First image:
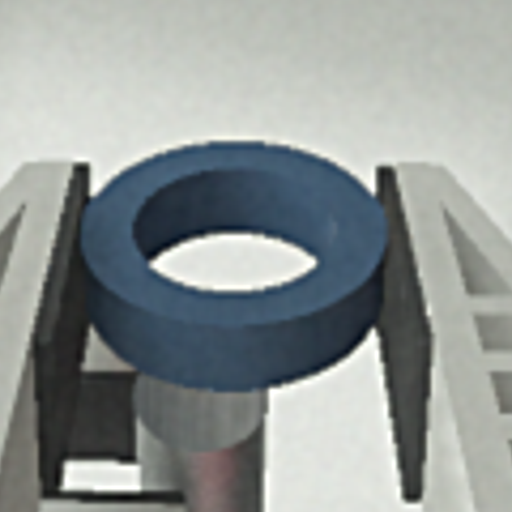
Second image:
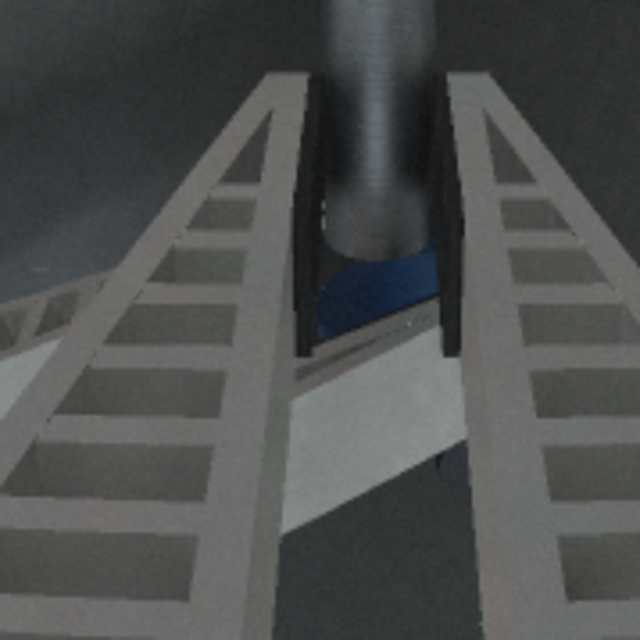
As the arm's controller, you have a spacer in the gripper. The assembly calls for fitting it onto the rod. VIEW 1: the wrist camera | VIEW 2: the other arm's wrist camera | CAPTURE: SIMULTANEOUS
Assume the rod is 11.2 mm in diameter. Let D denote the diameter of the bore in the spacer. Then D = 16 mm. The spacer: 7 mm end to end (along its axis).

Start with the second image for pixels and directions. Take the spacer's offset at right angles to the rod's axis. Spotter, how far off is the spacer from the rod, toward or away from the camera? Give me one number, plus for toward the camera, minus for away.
-2.8 mm
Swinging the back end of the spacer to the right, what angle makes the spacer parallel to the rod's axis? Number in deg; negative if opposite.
-12
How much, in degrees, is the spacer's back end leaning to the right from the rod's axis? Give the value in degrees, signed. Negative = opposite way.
+12
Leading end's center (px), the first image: (234,294)
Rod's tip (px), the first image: (200,395)
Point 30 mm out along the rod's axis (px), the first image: (196,146)
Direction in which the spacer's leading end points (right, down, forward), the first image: [0.02, 0.81, 0.59]
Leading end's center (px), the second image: (419,286)
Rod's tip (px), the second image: (377,236)
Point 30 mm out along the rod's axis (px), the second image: (377,463)
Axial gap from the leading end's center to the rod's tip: 7.7 mm
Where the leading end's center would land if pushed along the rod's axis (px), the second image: (420,224)
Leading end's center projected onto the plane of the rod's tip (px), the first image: (233,351)
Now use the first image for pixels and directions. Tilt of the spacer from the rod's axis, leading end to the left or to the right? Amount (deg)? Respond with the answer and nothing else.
1 degree right
